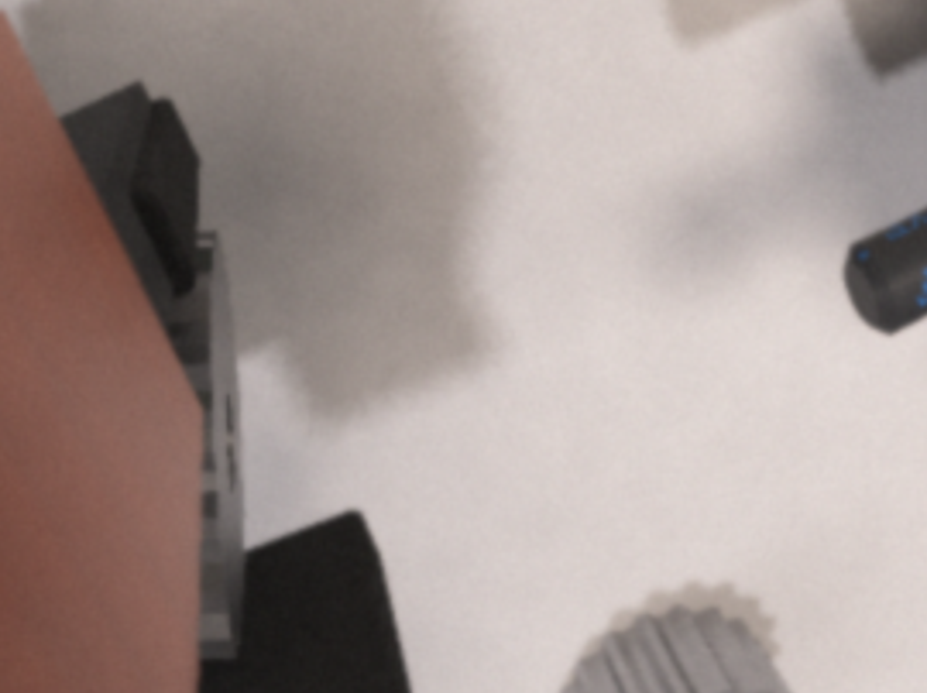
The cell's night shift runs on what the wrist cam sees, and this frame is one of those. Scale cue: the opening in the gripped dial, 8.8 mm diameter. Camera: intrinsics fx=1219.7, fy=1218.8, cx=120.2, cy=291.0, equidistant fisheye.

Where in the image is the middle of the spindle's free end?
(860, 294)
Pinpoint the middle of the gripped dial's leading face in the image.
(230, 444)
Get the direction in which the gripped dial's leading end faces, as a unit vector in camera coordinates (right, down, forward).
[0.99, -0.06, -0.15]
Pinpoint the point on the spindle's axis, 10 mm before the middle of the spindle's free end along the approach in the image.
(761, 342)
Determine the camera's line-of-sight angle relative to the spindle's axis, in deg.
70
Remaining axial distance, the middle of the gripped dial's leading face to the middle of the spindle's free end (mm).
54.5 mm
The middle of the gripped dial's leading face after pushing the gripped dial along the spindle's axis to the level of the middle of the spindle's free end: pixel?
(818, 189)
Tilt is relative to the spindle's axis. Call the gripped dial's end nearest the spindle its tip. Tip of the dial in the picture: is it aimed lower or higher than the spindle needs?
lower
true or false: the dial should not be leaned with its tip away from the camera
true
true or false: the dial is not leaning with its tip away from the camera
false
